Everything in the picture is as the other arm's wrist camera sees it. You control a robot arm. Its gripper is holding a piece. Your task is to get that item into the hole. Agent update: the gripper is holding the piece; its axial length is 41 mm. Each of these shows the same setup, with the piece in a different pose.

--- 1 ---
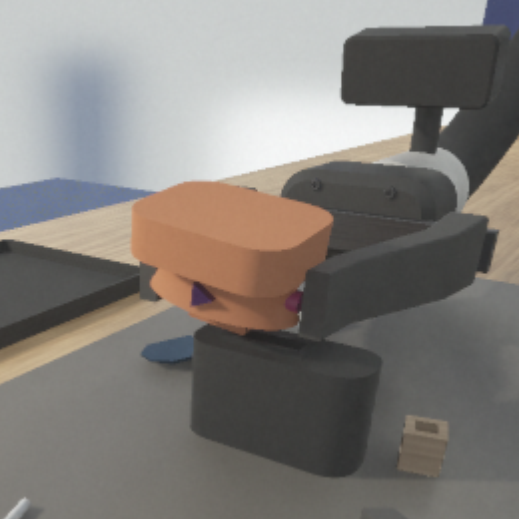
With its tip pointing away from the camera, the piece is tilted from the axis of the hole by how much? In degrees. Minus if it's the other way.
8
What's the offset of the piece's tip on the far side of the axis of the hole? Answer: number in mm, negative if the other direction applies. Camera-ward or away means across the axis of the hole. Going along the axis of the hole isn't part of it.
4.5
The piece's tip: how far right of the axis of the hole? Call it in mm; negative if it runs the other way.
-17.8
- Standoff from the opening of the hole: 3.0 mm

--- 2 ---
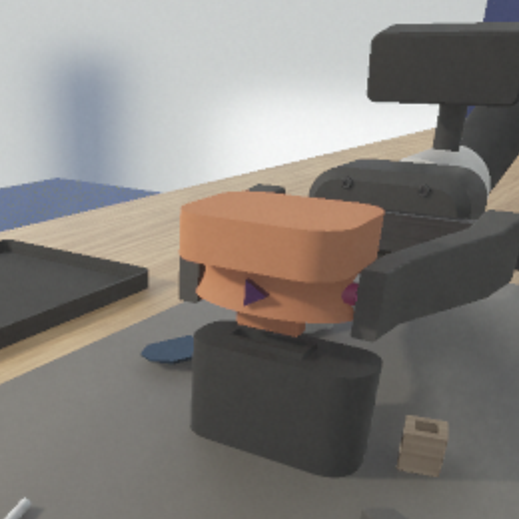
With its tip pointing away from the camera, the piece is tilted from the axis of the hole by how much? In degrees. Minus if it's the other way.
0
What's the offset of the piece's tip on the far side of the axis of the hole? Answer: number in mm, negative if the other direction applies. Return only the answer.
0.0
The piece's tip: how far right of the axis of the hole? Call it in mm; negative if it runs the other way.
0.0
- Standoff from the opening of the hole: 3.8 mm

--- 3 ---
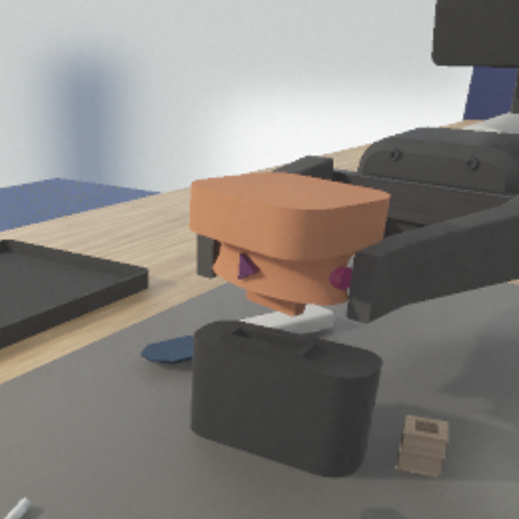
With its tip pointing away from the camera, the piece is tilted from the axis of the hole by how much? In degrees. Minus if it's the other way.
0
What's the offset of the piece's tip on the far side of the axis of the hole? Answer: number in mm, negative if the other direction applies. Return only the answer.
9.7
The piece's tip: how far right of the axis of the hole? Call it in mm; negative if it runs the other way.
0.8
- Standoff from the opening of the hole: 8.5 mm

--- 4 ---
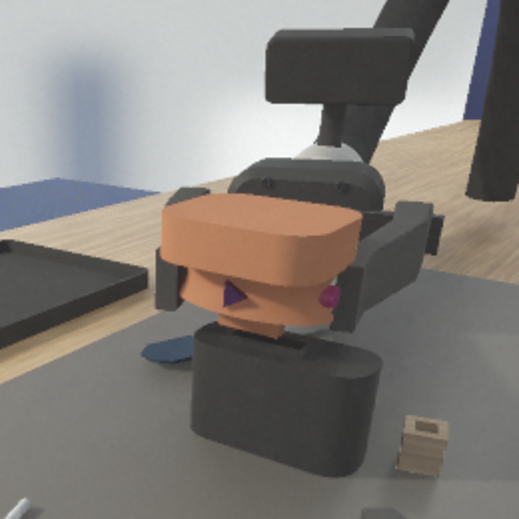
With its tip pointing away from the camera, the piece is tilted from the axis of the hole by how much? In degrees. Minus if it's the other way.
1
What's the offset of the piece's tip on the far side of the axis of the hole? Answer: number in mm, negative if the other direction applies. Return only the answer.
2.5
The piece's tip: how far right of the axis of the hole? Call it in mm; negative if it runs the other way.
-6.7
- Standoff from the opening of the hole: 2.1 mm

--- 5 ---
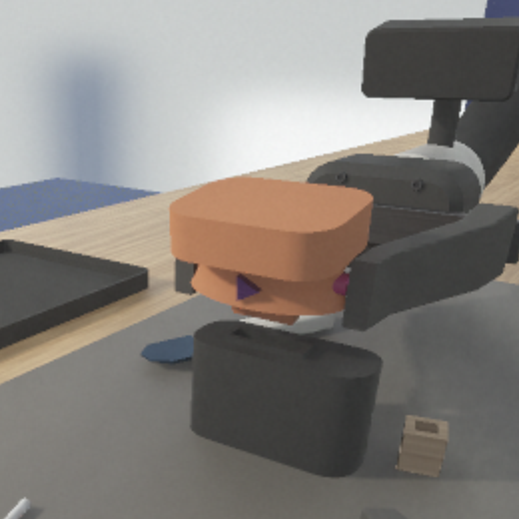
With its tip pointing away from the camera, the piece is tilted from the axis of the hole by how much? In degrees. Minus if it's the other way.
6
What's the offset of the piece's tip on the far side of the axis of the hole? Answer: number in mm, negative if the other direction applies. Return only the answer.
5.7
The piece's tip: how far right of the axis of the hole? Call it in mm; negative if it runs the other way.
-2.1
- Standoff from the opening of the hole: 6.0 mm

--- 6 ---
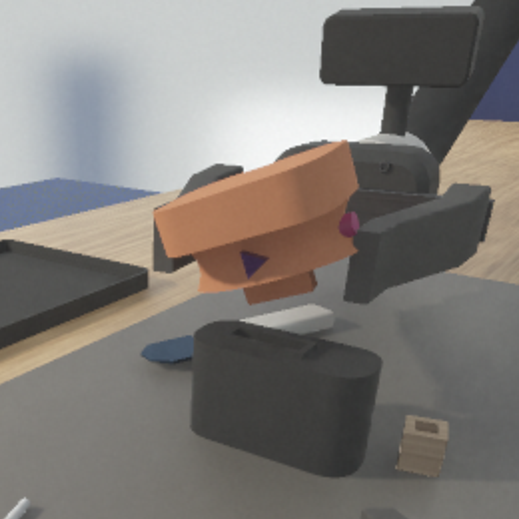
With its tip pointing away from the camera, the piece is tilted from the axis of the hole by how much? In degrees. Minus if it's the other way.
-3
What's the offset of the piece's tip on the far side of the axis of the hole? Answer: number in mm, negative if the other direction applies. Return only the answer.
-0.9
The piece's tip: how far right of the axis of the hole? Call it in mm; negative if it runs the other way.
3.2
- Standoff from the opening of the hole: 15.9 mm

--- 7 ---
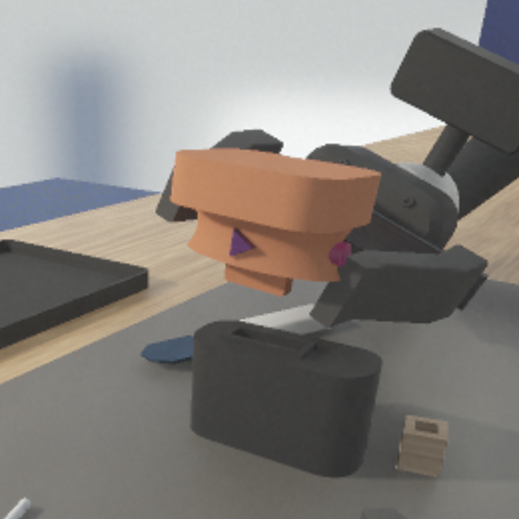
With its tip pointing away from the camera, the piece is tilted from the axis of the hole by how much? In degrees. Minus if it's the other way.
-2
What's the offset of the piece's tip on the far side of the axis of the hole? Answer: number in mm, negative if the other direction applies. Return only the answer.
2.7
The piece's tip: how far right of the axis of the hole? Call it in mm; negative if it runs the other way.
-5.9
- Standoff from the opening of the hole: 17.4 mm

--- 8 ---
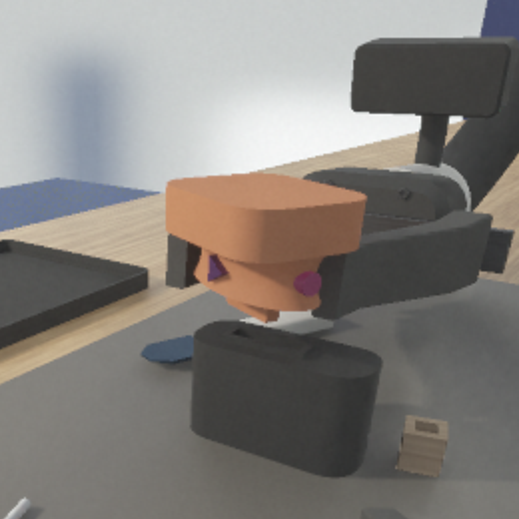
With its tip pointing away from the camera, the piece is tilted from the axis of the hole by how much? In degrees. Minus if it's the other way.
0
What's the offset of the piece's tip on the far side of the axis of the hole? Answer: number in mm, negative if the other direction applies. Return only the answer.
-1.7
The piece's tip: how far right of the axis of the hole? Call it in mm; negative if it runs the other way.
-6.7
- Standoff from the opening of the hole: 10.0 mm
